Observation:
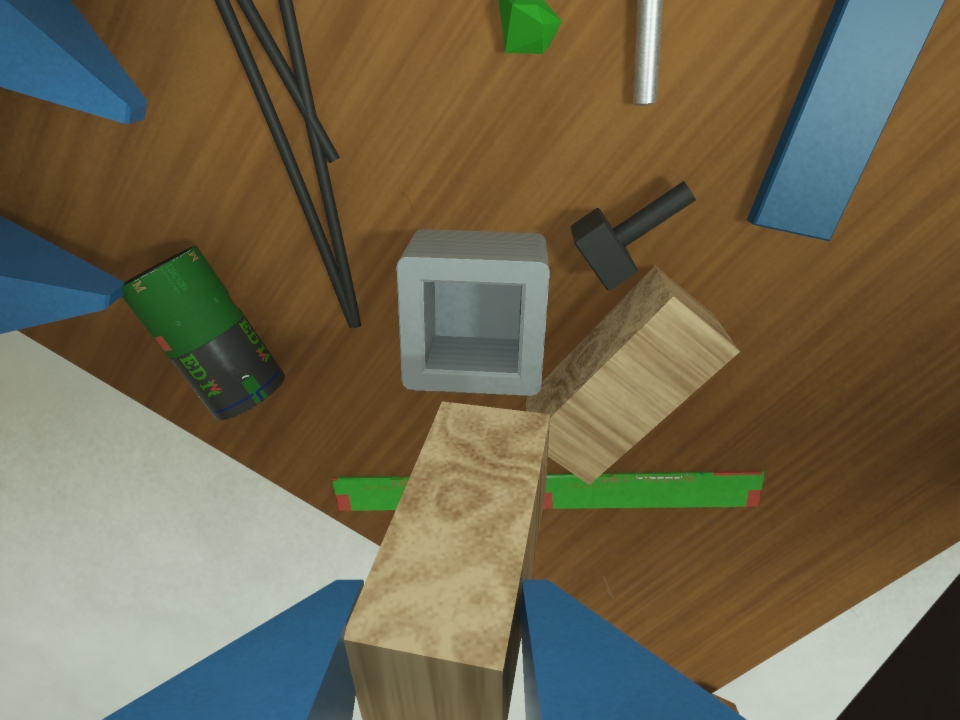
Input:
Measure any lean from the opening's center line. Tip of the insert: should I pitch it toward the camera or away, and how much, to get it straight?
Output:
Away, 8°
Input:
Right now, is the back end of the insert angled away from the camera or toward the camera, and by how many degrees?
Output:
Away from the camera, 8 degrees
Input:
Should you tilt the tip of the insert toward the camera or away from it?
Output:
away
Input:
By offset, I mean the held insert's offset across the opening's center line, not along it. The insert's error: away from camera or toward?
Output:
Away from the camera.
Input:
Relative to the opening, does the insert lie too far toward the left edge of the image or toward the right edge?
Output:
It lies too far toward the right edge.
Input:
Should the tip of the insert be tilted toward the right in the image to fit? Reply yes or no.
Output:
no
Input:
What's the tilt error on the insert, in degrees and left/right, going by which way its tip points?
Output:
8° right
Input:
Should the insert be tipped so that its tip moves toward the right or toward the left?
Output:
Its tip should move toward the left.
